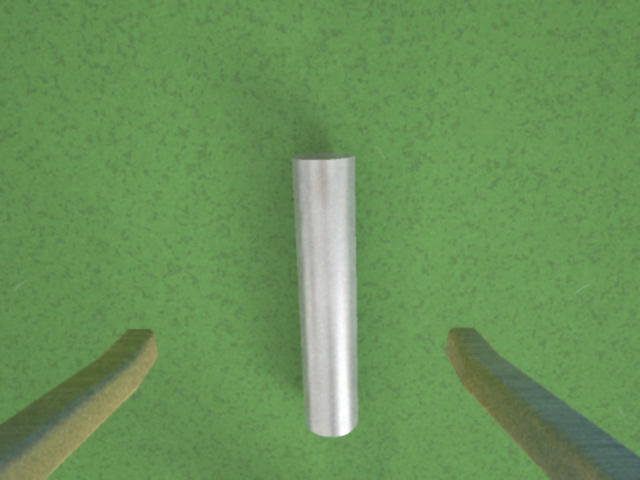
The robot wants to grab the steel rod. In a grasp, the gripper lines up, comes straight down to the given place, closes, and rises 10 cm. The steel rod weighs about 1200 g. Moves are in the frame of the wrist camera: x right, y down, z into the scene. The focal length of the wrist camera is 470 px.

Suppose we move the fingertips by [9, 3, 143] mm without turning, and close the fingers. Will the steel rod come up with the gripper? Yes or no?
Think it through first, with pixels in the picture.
Open fingertips: [254, 296] and [398, 296]
Their height above the table: 13 mm
Way in: clear.
The fingers overlap it by 21 mm from their tips.
Width at the pads: 34 mm
Once gripped, the pads press on it head-on.
Weight: about 1200 g
Center of mass: [327, 298], 0 mm horizontally from the middle of where it's gripped
The pads can hold that.
Answer: Yes

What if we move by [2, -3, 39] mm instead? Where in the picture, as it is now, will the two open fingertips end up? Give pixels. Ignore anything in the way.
[197, 314] and [423, 313]

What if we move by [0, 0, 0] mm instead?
[156, 345] and [446, 343]

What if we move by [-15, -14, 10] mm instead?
[121, 294] and [392, 293]

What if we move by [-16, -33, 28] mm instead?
[139, 234] and [381, 234]
